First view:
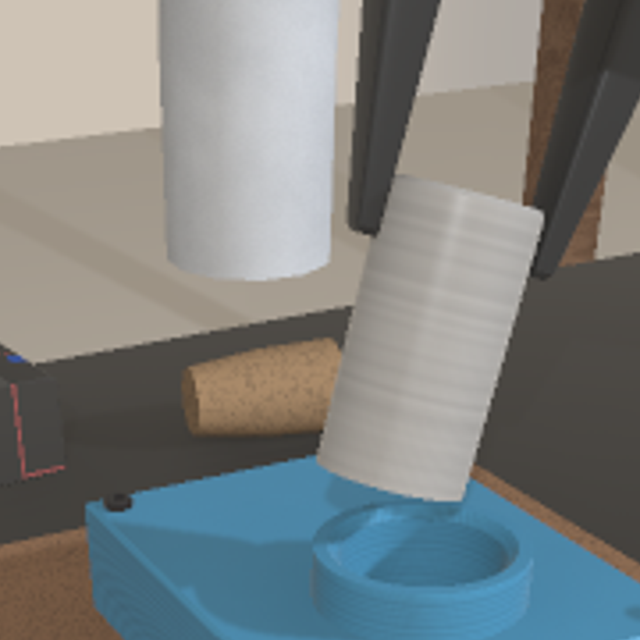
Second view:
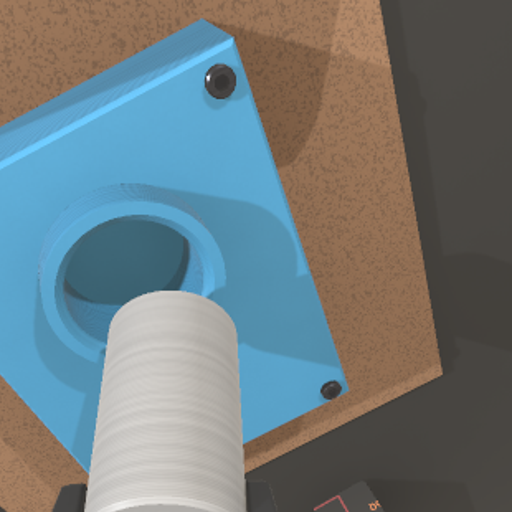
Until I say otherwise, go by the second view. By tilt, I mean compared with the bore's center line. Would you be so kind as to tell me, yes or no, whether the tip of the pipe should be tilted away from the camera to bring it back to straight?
Yes
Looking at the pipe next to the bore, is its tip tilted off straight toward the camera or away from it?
Its tip is tilted off toward the camera.
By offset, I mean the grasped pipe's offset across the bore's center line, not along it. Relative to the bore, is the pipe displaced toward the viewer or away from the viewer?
Away from the viewer
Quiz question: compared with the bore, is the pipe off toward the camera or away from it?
Away from it
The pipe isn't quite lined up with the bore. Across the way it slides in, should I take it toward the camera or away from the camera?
toward
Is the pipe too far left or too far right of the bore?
right
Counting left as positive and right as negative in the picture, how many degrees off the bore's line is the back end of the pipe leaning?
17°
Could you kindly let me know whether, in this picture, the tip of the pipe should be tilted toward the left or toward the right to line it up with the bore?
The tip should be tilted toward the left.
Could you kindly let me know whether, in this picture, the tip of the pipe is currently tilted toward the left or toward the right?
The tip is tilted toward the right.
